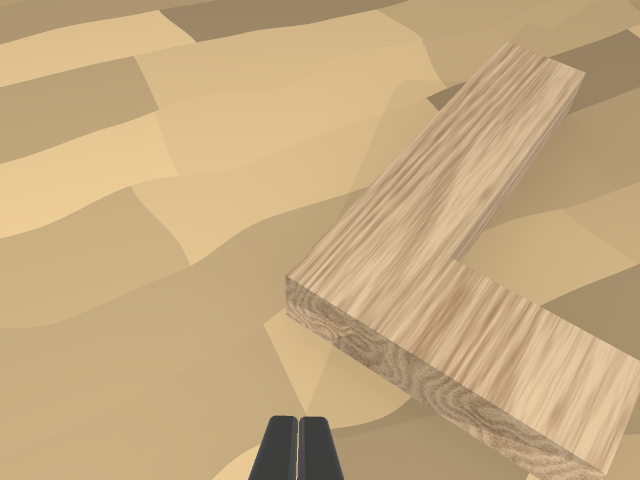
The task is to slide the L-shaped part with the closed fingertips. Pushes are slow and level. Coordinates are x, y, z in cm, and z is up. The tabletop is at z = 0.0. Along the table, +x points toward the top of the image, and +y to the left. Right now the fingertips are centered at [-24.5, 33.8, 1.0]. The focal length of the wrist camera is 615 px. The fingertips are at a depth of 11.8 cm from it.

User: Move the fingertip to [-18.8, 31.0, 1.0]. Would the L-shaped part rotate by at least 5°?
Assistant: Yes
